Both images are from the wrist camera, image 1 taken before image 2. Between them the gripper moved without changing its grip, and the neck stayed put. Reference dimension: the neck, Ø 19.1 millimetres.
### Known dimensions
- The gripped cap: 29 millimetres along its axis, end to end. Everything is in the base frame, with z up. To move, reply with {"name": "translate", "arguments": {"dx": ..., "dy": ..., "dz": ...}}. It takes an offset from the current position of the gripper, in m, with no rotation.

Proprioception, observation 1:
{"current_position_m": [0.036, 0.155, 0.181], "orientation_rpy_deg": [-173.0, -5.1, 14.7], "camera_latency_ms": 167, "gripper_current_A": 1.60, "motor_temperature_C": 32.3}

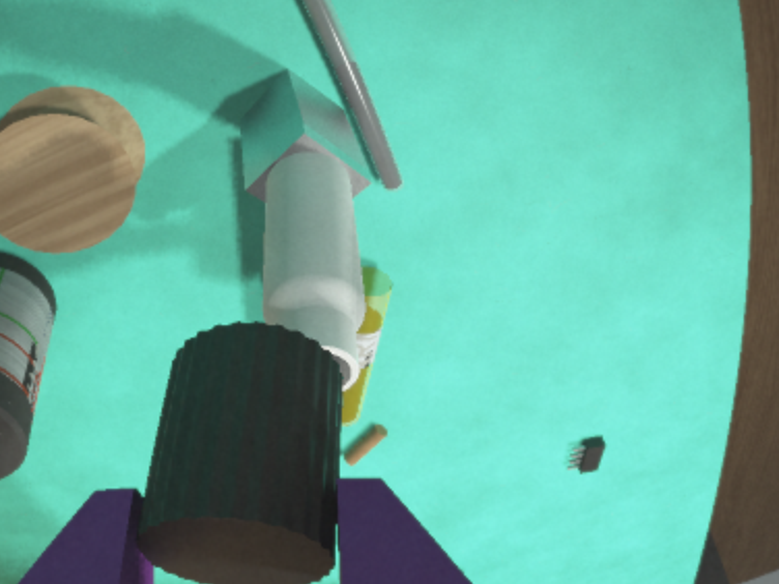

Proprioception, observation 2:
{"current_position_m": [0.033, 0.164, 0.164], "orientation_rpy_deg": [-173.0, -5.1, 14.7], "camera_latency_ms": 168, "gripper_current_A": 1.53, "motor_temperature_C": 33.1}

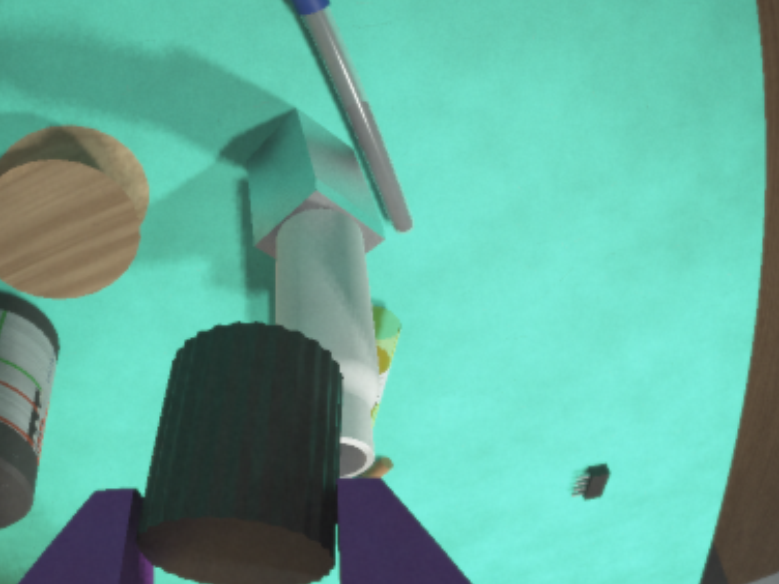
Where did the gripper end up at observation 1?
[0.036, 0.155, 0.181]
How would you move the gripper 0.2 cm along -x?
{"name": "translate", "arguments": {"dx": -0.002, "dy": 0.000, "dz": 0.000}}
